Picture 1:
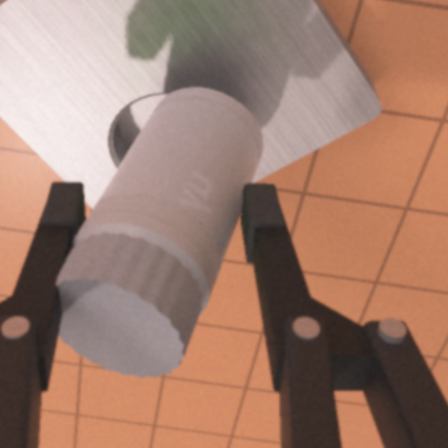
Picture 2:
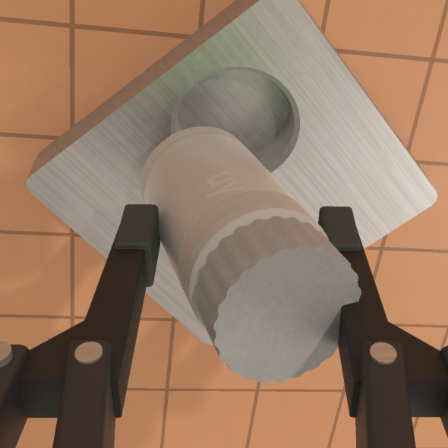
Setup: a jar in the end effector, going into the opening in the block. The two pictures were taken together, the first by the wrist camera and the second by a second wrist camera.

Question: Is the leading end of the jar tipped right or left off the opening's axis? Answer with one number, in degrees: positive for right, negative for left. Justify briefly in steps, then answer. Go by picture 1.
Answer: Leading end at [208, 132]
50 mm back along its center line: [141, 270]
If it were straight, that would be at [199, 262]
The difference has a component of 57.0 px left
At about 4.78 px/mm, that's 57.0 / 4.78 = 11.9 mm
Its rear end leans asin(11.9 / 50) = 14° that way, so its leading end points right
So: 14
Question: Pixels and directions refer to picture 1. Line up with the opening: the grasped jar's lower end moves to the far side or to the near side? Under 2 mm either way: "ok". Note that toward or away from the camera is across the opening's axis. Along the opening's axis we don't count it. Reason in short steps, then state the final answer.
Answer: Picture 1: leading end at [208, 132], opening at [168, 146]
Picture 2: leading end at [196, 178], opening at [236, 127]
Let g be the gap along the axis, d the offset away from picture 1's camera, and s the offset to the right in picture 1
s ≈ 10.6 mm
In picture 1 it looks -5.6 mm out along the axis: 0.56 g + 0.83 d - 0.04 s = -5.6
In picture 2 it looks 11.7 mm out along the axis: 0.45 g - 0.87 d - 0.2 s = 11.7
Solving: g = 8.1 mm, d = -11.7 mm
So: far side
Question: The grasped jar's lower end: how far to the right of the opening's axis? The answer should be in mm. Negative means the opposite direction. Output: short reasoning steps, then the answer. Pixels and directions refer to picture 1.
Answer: Leading end at [208, 132], opening at [168, 146]
Gap along the axis ≈ 8.2 mm
Pushed straight in, it lands at [209, 116]
Its miss has a component of 37.1 px right
Scale that way ≈ 3.49 px/mm
Offset = 37.1 / 3.49 = 10.6 mm
So: 10.6
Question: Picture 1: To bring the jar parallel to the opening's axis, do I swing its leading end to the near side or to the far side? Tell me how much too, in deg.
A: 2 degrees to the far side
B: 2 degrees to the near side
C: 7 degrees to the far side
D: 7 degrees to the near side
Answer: C
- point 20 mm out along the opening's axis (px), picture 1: [162, 188]
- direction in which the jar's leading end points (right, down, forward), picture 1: [0.31, -0.59, 0.75]
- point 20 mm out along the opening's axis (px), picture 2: [241, 162]
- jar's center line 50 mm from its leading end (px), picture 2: [260, 272]
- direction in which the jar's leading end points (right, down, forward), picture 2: [-0.36, -0.36, 0.86]
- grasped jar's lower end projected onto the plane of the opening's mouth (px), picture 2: [195, 163]
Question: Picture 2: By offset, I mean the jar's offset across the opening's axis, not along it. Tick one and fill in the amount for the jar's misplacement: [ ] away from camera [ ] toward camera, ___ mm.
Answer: Away from camera, 10.0 mm
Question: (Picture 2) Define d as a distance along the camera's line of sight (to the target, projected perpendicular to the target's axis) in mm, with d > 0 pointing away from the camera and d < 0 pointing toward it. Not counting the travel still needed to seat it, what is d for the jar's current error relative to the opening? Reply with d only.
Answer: 10.0
